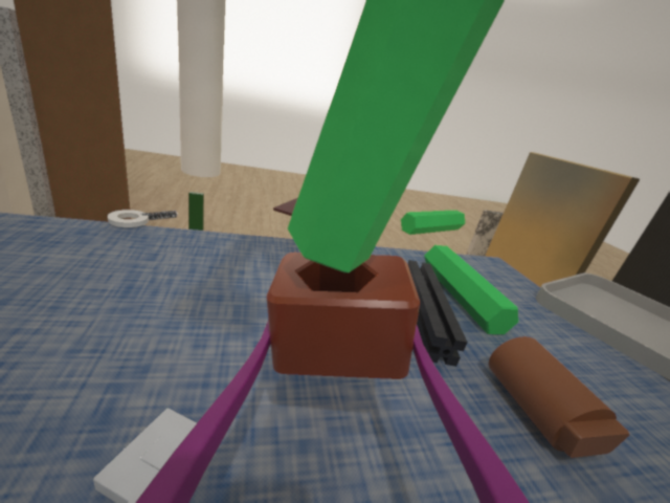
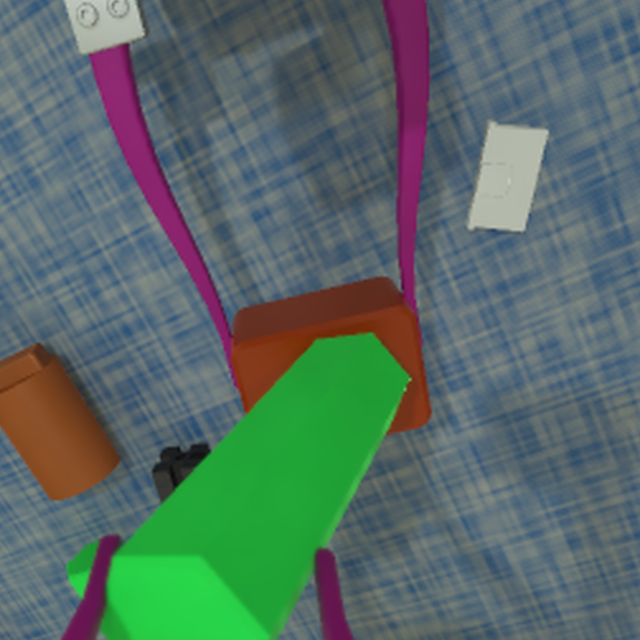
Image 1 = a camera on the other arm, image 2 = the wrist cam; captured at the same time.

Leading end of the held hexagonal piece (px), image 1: (327, 246)
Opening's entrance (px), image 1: (336, 272)
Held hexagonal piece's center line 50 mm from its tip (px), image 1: (394, 93)
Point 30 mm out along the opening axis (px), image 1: (338, 194)
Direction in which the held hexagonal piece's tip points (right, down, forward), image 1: [-0.36, 0.78, 0.51]
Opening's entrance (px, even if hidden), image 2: (342, 389)
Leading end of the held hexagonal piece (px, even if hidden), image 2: (354, 381)
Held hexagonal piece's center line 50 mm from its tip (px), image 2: (295, 464)
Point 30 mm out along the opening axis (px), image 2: (356, 436)
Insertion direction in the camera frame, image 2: [0.04, -0.40, 0.91]
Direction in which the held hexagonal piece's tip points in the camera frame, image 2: [0.40, -0.37, 0.84]
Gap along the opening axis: 13.8 mm
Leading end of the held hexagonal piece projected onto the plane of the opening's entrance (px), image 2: (348, 362)
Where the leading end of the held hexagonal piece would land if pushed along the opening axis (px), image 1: (327, 282)
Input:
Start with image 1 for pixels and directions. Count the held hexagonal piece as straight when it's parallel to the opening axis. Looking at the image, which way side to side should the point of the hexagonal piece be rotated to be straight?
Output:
Right
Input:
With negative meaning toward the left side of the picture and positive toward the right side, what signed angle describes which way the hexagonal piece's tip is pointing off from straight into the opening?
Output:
-20°
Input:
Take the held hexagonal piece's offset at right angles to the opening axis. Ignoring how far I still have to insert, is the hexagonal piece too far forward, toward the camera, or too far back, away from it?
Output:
It's too far forward.
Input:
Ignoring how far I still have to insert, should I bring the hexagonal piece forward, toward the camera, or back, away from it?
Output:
I should bring it back.
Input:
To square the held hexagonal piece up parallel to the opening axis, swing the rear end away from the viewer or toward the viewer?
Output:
Away
